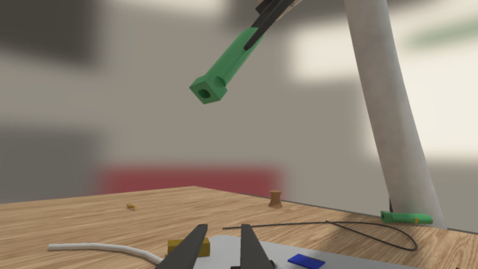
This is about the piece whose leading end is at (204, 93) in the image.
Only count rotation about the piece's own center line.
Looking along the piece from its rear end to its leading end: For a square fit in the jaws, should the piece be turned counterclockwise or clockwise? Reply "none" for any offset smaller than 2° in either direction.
Clockwise
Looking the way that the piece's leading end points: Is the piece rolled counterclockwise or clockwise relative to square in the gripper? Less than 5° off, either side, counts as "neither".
Counterclockwise
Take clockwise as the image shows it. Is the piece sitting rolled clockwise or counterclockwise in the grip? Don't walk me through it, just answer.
Clockwise
